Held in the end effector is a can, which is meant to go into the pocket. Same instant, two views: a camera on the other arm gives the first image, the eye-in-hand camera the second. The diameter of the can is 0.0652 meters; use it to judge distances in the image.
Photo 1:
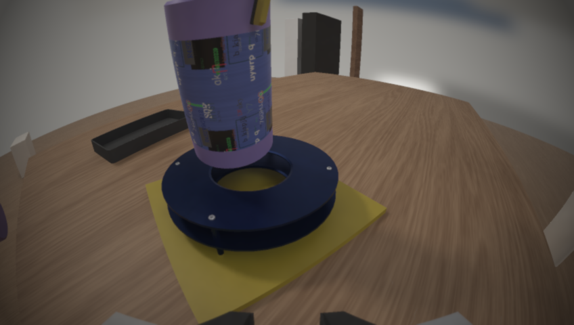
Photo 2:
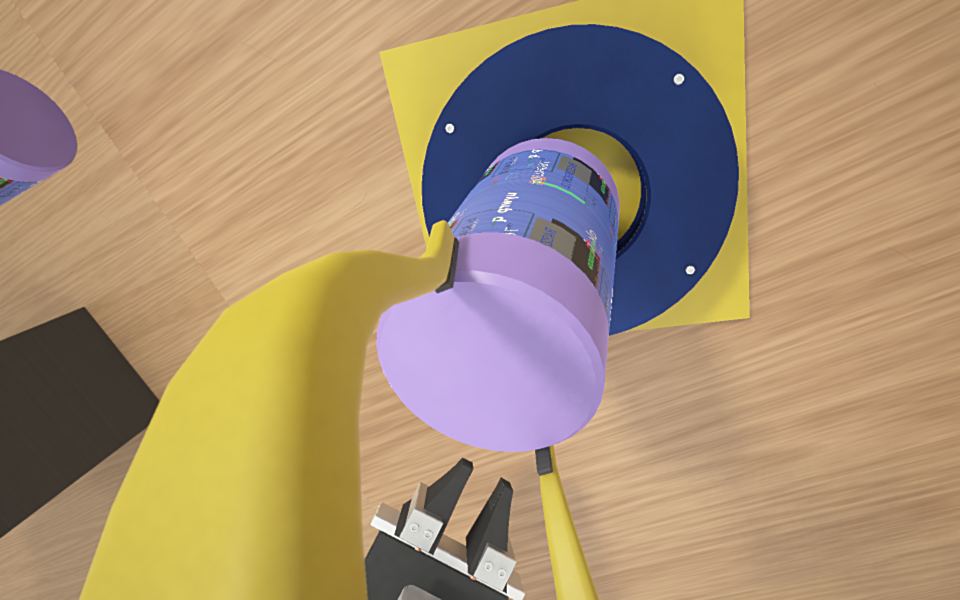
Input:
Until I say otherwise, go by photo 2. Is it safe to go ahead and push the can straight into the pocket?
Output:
No. Swing the can's tail end 6° to the right and 13° toward the top of the picture, pivoting on its leading end. Move the can 12.8 mm to the right. Then slide it straight in.
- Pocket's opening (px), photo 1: (250, 167)
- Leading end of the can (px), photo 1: (233, 142)
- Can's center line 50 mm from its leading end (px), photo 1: (225, 87)
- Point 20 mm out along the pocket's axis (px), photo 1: (249, 146)
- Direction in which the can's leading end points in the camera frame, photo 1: [-0.01, 0.74, 0.68]
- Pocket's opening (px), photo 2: (573, 202)
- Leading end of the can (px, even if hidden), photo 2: (546, 207)
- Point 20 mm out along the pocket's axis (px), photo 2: (574, 209)
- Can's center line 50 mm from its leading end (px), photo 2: (527, 260)
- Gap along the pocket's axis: 25.3 mm
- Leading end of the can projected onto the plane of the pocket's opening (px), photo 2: (548, 198)
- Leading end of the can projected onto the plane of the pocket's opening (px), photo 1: (236, 169)
